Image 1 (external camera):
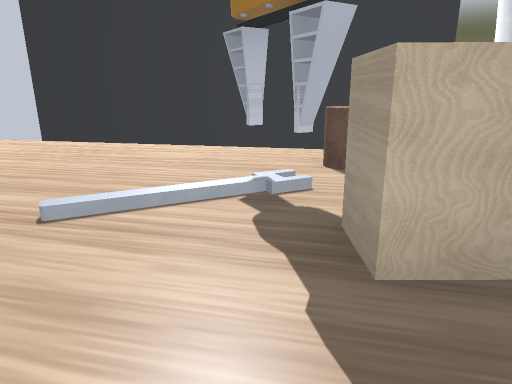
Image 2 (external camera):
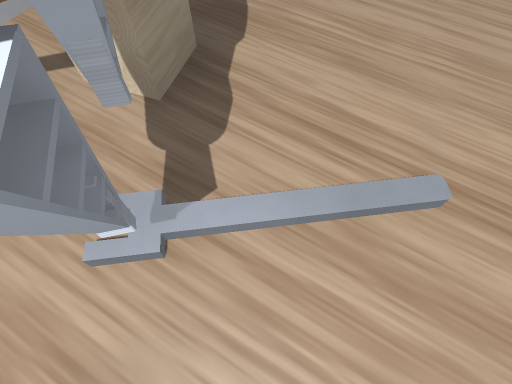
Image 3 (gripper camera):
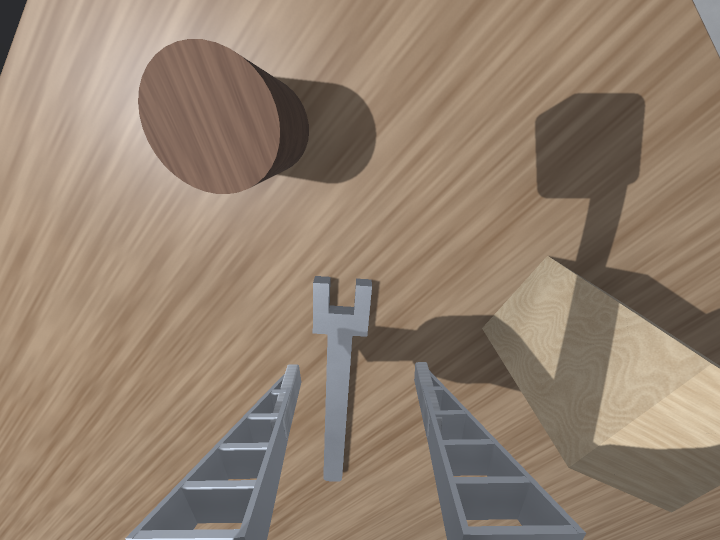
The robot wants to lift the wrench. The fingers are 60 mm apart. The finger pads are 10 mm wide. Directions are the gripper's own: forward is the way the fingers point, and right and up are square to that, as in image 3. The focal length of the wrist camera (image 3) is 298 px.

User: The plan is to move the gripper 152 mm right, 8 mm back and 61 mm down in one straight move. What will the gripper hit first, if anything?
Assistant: The wooden block

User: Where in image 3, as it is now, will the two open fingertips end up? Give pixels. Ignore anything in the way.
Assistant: (568, 459) and (673, 457)

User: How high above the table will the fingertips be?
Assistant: 58 mm

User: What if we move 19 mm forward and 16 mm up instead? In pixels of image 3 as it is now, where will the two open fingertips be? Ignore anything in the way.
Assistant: (303, 327) and (410, 325)

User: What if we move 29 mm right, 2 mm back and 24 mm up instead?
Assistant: (354, 336) and (478, 334)

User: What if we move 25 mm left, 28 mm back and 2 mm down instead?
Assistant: (233, 424) and (368, 422)

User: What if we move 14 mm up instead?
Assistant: (297, 351) and (416, 349)

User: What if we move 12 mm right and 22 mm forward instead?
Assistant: (328, 345) and (429, 343)

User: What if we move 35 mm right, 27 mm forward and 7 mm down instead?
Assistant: (365, 348) and (463, 346)

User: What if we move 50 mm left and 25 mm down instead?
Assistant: (216, 408) and (322, 406)

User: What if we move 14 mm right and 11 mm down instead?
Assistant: (328, 388) and (439, 386)
